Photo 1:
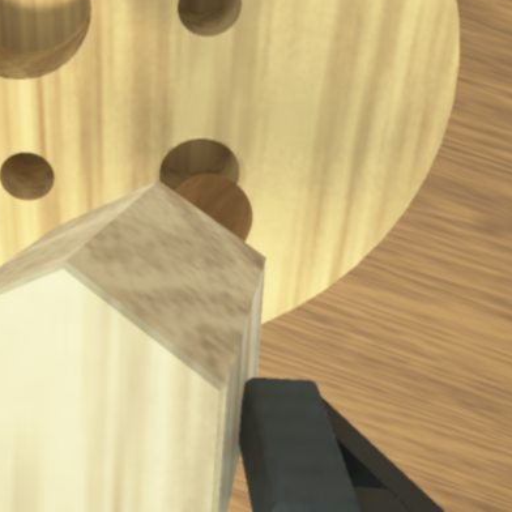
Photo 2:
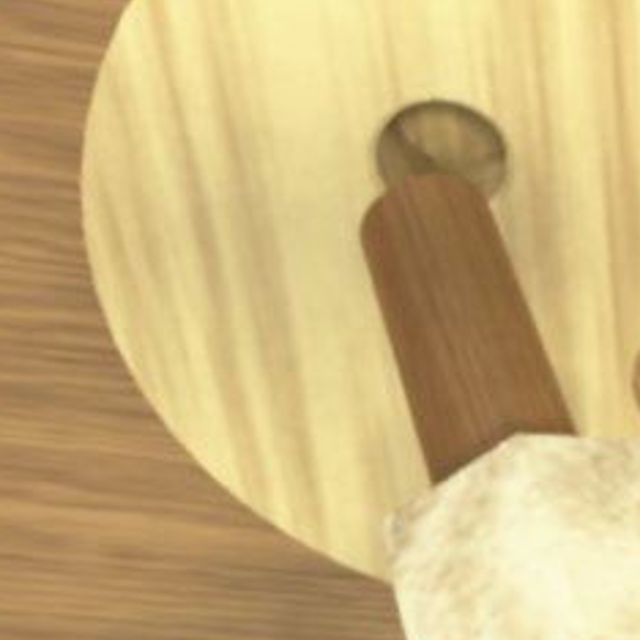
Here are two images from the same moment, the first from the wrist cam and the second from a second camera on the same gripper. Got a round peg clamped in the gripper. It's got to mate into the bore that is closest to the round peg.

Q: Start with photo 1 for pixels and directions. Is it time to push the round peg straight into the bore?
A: No. Swing the round peg's back end 13.2° right and 20.9° away from the camera, pivoting on its tip. Then push it straight in.
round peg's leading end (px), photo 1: [210, 214]
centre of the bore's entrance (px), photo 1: [199, 176]
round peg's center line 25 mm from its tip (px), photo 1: [183, 253]
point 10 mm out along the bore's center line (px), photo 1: [205, 200]
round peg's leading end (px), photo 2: [425, 224]
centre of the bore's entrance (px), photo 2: [440, 163]
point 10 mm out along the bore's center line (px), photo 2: [431, 201]
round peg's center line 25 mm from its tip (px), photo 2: [478, 379]
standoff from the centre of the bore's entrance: 15.3 mm
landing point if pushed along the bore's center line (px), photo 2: [439, 165]
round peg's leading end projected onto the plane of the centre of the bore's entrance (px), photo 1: [200, 175]
